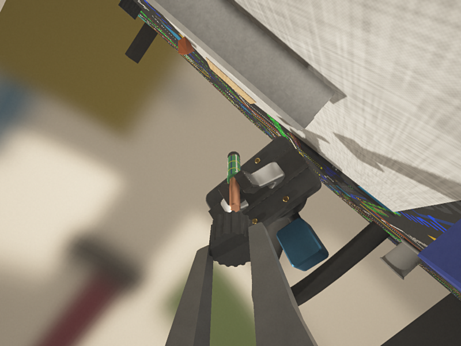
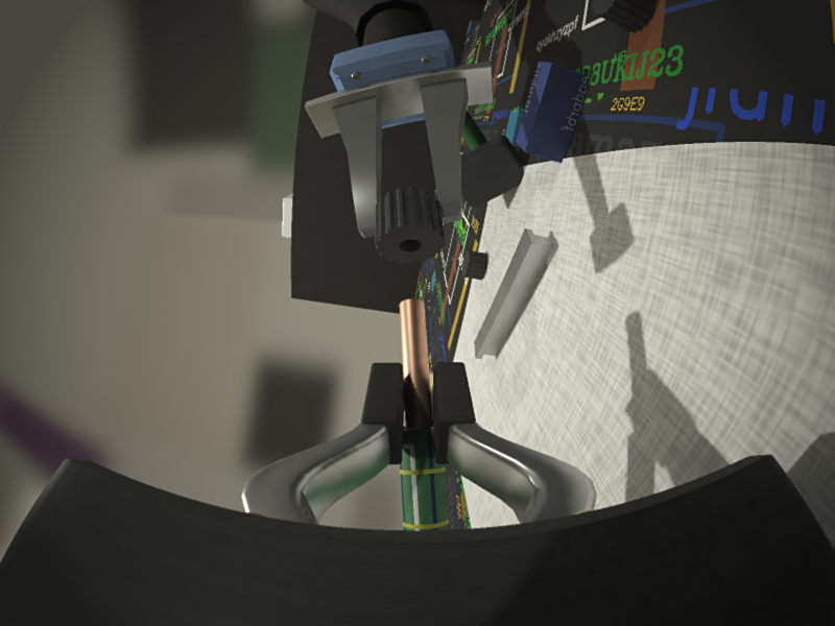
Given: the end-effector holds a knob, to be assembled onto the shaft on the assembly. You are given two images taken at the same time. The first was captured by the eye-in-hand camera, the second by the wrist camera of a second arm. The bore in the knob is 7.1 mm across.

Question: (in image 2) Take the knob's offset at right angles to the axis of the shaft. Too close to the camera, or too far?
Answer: Too far.

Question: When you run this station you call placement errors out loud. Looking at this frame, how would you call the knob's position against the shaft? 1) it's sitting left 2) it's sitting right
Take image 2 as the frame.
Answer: 2
